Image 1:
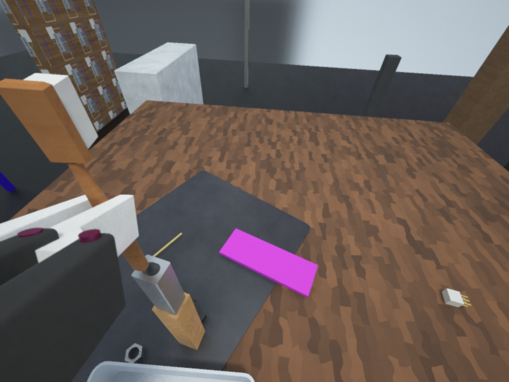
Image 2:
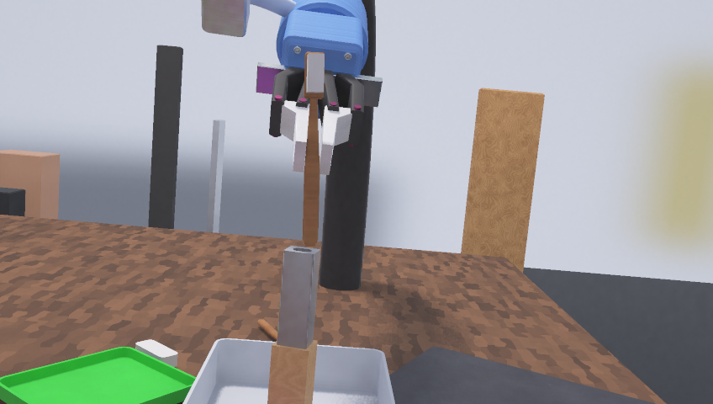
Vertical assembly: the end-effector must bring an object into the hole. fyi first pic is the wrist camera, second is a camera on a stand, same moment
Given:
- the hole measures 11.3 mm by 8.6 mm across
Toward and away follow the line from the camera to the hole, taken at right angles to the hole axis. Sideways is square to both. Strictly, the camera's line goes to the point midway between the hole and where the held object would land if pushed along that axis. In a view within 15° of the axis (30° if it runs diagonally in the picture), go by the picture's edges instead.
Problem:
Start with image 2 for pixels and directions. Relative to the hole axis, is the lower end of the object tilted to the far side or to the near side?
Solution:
near side
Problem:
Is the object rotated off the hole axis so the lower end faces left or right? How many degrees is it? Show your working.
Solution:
Lower end at x=310, y=246
50 mm back along its center line: x=312, y=159
If it were straight, that would be at x=317, y=160
The difference has a component of 4.8 px left
At about 1.75 px/mm, that's 4.8 / 1.75 = 2.7 mm
Its rear end leans asin(2.7 / 50) = 3° that way, so its lower end points right
So: 3 degrees right
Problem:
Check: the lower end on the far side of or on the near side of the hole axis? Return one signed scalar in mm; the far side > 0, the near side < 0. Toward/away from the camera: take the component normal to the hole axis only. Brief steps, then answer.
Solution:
Image 2: lower end at x=310, y=246, hole at x=302, y=249
Image 1: lower end at x=142, y=268, hole at x=151, y=268
Let g be the gap along the axis, d the offset away from image 2's camera, and s the offset to the right in image 2
s ≈ 4.3 mm
In image 2 it looks 2.5 mm out along the axis: 0.98 g + 0.21 d = 2.5
In image 1 it looks 3.2 mm out along the axis: 0.56 g - 0.59 d + 0.58 s = 3.2
Solving: g = 2.3 mm, d = 1.0 mm
So: 1.0
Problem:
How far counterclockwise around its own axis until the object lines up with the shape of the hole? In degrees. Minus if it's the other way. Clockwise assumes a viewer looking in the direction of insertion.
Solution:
-20
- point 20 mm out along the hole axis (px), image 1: x=141, y=252
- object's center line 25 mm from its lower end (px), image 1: x=129, y=248
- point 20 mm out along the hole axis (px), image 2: x=305, y=215
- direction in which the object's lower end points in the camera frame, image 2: [-0.03, 1.00, 0.09]
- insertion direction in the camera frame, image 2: [-0.09, 0.99, 0.13]
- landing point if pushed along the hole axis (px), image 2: x=309, y=250
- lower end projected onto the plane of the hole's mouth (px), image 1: x=143, y=269
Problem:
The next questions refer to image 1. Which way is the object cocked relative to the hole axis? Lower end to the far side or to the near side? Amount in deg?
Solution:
4 degrees to the far side
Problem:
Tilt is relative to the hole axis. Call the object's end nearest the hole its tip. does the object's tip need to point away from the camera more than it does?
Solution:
no
